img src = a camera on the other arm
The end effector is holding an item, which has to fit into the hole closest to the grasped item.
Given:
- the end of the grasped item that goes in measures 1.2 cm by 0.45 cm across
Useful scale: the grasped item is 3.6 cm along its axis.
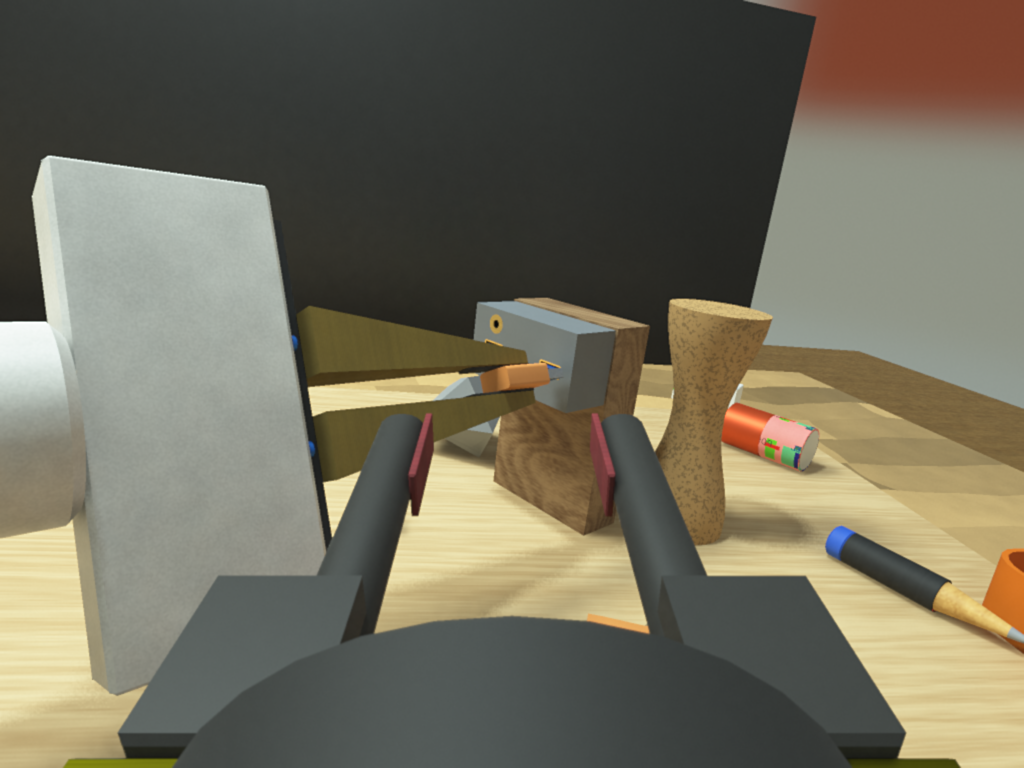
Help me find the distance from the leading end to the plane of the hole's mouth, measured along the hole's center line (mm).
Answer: 4.1 mm
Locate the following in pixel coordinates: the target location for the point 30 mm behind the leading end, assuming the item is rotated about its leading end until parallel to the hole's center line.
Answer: [505, 382]
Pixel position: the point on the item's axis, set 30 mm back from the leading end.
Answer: [505, 379]
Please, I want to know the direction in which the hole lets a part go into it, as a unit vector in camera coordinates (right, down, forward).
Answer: [0.73, -0.11, 0.67]
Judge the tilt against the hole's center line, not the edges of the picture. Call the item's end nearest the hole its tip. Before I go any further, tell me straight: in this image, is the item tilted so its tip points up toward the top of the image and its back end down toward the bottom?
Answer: No
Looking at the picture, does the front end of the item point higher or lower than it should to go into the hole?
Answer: lower
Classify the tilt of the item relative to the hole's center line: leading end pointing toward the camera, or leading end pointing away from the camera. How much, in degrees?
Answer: Away, 1 degree
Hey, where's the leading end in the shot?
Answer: [553, 375]
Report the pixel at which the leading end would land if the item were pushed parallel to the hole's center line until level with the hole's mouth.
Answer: [559, 374]
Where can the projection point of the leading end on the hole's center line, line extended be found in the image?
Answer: [543, 370]
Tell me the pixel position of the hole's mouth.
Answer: [549, 369]
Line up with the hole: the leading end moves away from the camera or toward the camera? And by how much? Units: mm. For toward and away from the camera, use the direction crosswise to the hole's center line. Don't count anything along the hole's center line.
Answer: Away, 6.0 mm
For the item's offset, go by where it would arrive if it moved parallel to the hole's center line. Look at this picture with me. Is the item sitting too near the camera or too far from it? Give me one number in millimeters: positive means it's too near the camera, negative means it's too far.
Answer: +6.0 mm
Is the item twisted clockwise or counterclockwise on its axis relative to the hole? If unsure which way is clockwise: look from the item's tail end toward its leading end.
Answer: Counterclockwise
